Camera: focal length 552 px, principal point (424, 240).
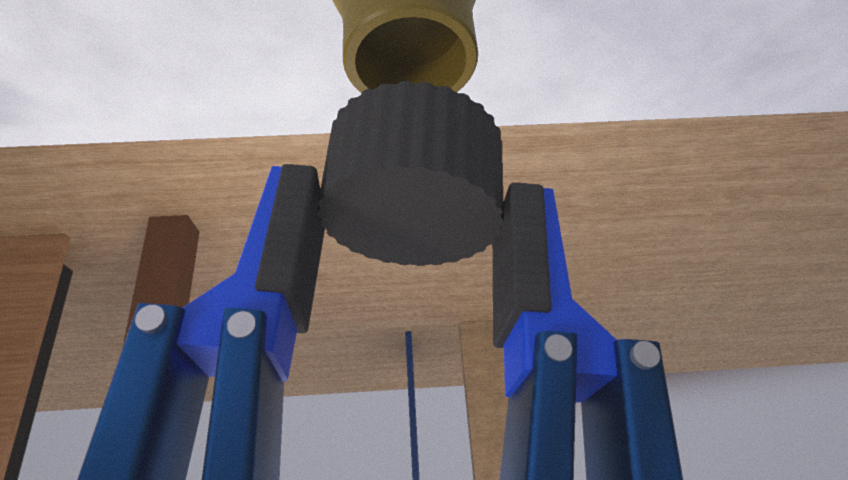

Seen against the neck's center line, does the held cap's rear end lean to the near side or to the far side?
Near side

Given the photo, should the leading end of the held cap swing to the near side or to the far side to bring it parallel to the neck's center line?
Near side

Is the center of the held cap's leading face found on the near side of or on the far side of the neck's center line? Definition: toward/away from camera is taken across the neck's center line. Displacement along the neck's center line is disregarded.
Far side

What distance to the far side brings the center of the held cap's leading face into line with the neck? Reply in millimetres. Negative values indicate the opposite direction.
-2

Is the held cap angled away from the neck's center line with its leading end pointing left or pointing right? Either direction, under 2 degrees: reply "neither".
Right

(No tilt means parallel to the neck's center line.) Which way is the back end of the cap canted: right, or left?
It's canted left.

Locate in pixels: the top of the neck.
(411, 63)

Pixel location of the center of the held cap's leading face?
(416, 144)

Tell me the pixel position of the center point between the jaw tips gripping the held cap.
(411, 203)

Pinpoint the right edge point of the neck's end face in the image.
(475, 58)

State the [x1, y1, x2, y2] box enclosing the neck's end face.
[345, 8, 475, 108]

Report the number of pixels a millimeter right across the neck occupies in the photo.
4.0

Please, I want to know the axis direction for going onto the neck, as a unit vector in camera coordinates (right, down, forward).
[-0.06, -0.88, 0.48]

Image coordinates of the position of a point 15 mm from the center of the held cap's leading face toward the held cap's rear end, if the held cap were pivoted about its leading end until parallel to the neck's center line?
(420, 199)

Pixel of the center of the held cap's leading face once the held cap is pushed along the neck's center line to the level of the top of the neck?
(410, 70)
